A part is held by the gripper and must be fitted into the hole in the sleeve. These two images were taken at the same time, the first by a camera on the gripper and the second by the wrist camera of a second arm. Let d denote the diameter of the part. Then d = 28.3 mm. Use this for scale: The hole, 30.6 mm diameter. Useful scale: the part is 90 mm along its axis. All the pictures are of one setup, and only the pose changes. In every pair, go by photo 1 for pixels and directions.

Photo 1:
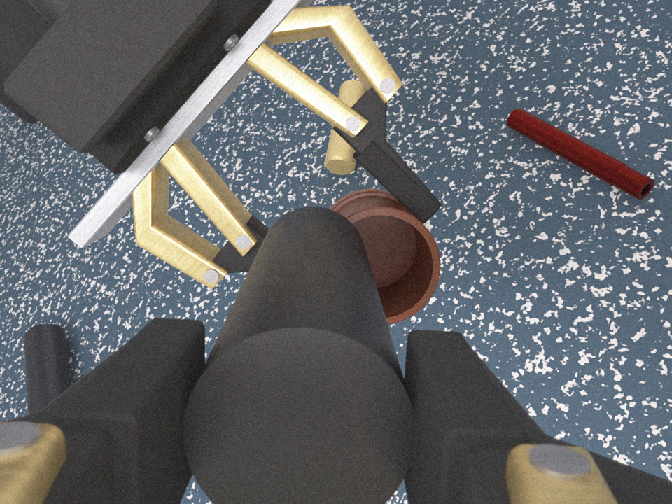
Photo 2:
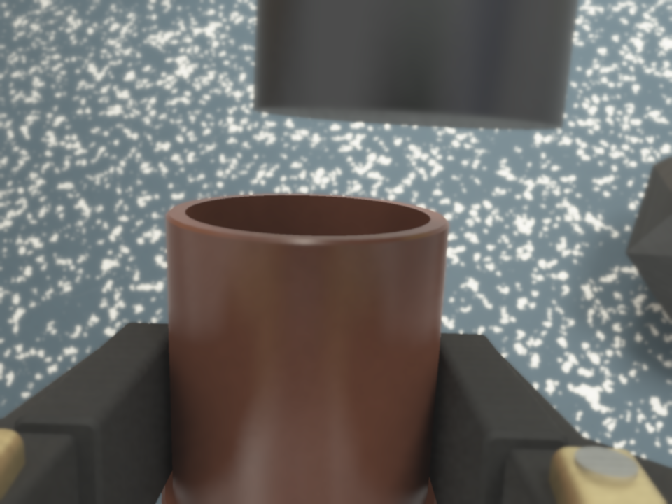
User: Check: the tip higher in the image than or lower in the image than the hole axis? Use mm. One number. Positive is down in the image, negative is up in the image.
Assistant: -5.0

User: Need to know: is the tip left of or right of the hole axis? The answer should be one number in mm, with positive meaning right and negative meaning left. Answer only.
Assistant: -18.9

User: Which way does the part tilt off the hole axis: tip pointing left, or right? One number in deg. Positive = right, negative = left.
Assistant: -1

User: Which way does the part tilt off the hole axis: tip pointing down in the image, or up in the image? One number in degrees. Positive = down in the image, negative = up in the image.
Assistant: -3

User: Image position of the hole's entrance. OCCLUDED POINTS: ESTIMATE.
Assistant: [380, 267]

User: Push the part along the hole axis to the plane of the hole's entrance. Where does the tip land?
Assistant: [314, 250]

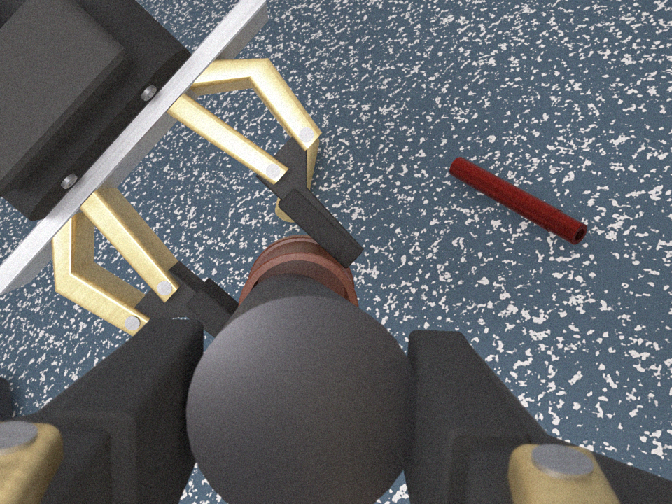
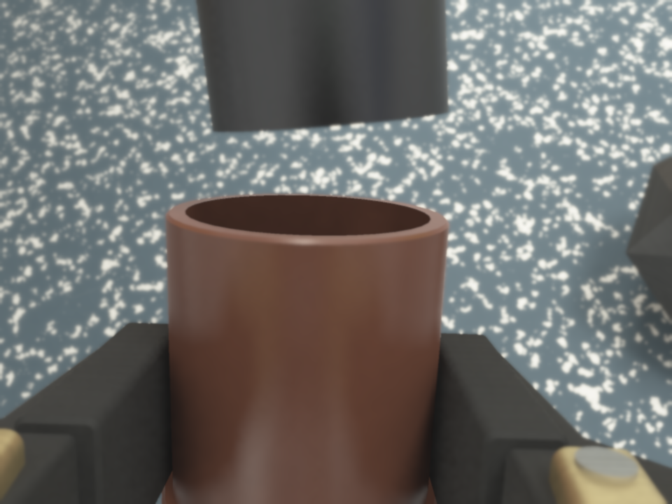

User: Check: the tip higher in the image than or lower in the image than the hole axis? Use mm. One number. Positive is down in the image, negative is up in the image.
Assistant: 1.2

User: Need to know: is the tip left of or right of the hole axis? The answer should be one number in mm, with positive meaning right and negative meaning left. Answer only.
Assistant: -2.2

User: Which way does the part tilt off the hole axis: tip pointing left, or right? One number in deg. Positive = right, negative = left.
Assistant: -3

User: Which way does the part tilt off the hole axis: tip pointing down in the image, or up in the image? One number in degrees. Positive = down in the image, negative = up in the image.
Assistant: 6

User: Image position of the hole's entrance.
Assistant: [298, 312]

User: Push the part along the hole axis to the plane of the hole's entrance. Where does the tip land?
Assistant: [291, 316]

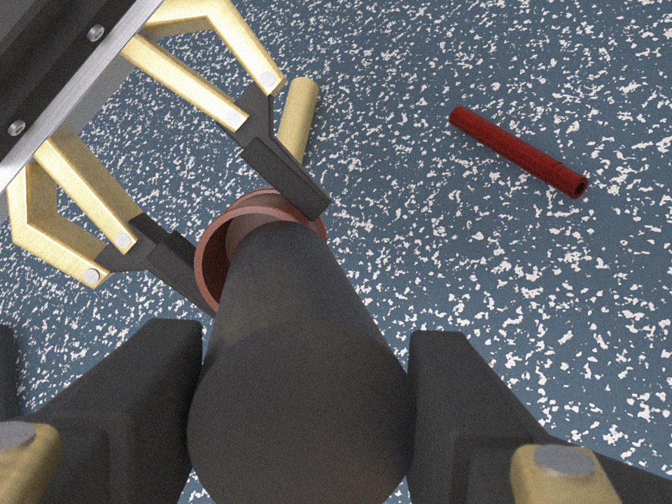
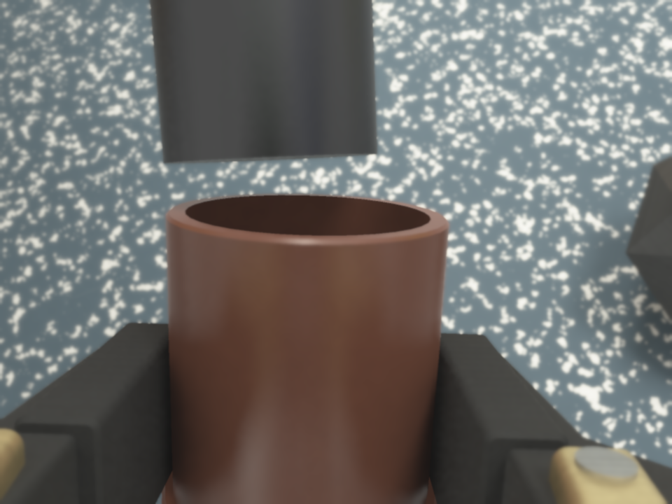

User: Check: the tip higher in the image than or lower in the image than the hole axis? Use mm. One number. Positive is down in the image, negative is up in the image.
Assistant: 0.1

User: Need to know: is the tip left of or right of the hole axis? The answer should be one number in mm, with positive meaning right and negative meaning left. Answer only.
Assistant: 7.9

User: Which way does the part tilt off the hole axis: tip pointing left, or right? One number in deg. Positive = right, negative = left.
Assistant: -7

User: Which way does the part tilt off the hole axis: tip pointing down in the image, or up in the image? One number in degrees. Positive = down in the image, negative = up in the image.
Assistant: 0

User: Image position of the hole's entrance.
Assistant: [256, 267]

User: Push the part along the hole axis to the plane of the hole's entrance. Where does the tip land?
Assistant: [284, 267]

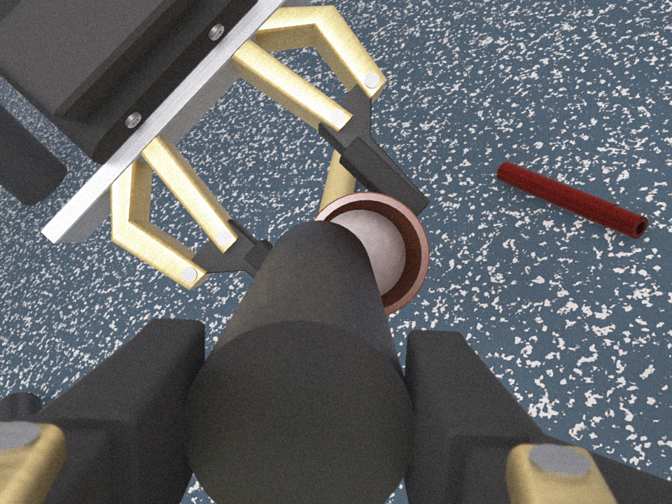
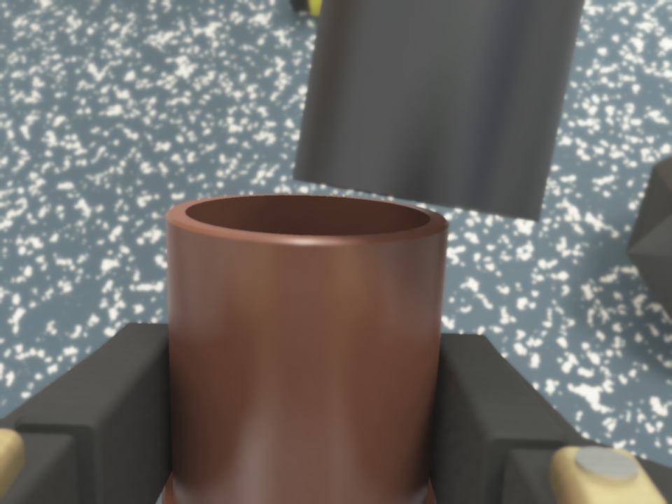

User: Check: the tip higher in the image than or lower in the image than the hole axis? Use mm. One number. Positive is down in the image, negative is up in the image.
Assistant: 4.5

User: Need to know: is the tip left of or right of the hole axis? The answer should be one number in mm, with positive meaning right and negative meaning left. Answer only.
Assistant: -12.9

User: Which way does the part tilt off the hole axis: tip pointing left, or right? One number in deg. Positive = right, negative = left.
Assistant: 0

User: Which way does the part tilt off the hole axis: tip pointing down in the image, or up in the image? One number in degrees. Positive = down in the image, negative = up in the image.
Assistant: -11

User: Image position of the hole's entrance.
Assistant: [366, 255]

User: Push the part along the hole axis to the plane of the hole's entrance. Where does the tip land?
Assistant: [319, 271]

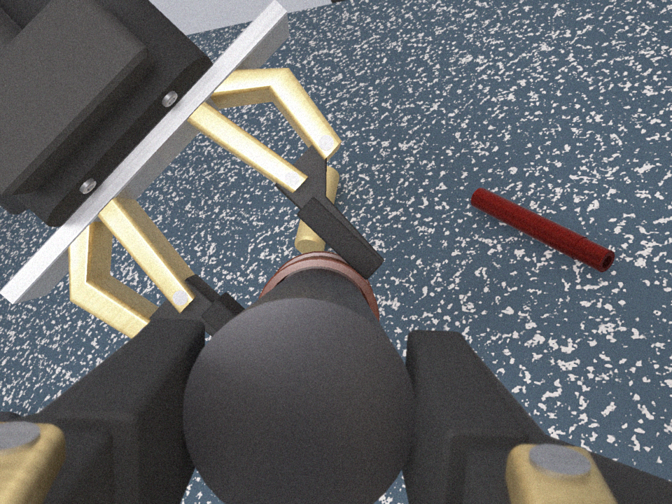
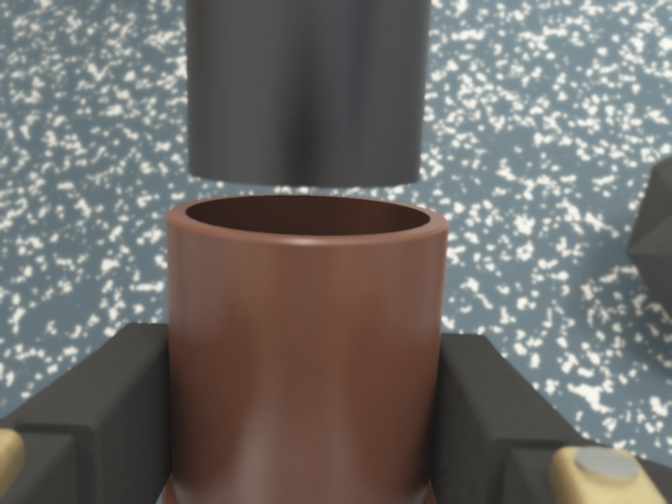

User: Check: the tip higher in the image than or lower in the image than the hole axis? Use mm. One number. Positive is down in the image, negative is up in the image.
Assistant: -0.7

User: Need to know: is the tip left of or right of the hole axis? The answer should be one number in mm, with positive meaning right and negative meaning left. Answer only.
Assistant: 0.1

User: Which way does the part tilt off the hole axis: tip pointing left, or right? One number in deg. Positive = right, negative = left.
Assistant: 0

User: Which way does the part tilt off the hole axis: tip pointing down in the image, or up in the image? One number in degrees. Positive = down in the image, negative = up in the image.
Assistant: 0

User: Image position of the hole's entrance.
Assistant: [317, 320]

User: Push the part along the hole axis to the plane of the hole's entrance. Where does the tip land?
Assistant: [317, 318]

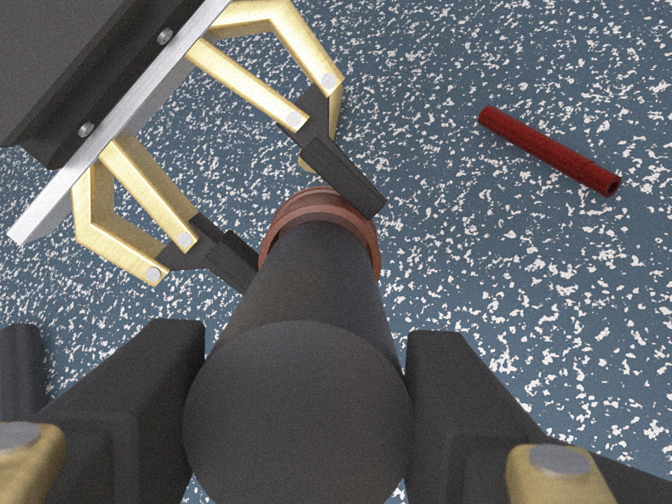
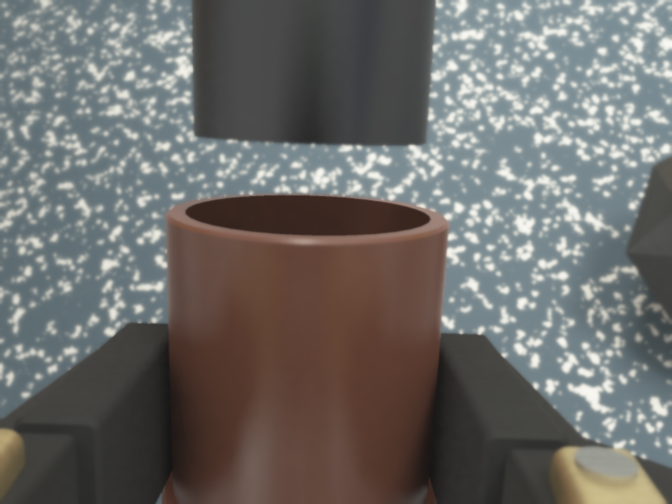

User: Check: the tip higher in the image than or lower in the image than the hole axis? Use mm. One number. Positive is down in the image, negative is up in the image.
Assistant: 0.0

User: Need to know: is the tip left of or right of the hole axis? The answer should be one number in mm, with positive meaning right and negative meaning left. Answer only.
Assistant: 0.0

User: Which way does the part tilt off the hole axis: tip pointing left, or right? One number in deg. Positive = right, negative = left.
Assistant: 0

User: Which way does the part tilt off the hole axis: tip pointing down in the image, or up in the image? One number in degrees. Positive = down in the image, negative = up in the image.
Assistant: 0

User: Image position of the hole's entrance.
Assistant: [319, 265]

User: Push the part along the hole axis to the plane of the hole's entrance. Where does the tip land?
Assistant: [319, 265]
